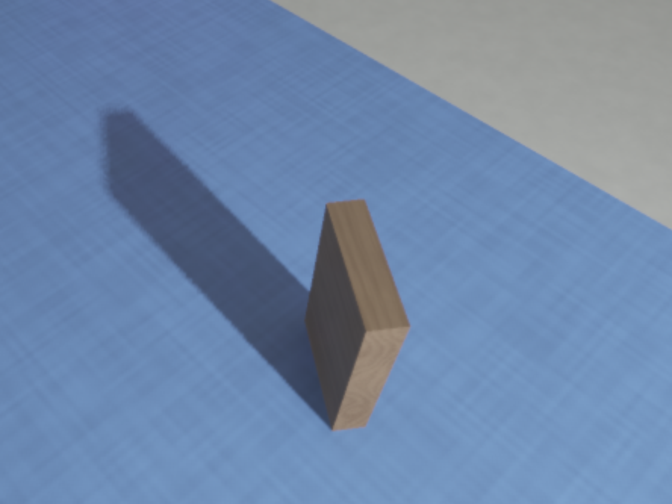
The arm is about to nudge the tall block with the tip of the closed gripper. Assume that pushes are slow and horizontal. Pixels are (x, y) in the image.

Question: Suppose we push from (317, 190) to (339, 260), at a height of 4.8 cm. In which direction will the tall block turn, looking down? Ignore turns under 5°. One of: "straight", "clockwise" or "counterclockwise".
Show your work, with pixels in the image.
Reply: In the image, it goes mostly down.
The center of mass is at (347, 322). Projected to the push's height, it's at (352, 306).
The push's line passes through the center of mass.
Pushing down, through the center of mass, slides it with almost no turn.
Answer: straight
